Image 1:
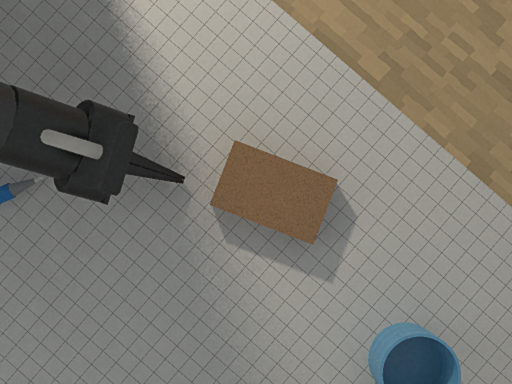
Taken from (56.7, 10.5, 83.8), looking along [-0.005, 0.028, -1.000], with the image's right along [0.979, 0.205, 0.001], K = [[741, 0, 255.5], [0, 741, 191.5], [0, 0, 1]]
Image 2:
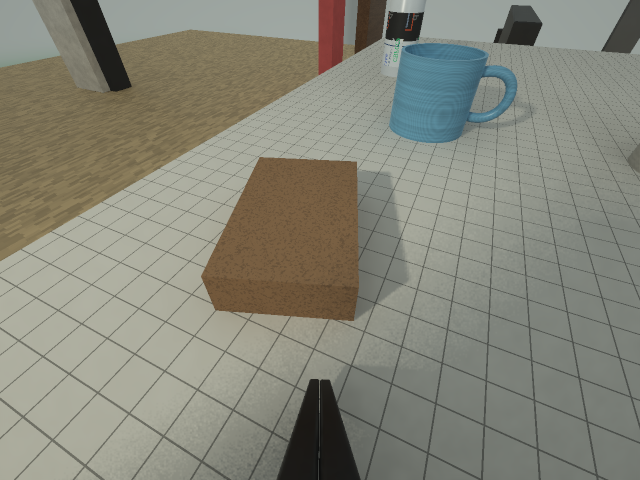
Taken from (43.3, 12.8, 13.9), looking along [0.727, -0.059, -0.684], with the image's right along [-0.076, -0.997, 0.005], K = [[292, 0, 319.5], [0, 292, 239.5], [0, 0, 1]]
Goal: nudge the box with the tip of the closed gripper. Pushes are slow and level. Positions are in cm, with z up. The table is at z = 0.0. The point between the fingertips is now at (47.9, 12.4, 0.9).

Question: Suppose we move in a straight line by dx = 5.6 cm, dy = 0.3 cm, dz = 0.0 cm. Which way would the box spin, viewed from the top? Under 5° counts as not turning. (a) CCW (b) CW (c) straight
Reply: c

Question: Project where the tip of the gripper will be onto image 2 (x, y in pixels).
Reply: (307, 286)

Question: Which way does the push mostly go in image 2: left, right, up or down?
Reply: up
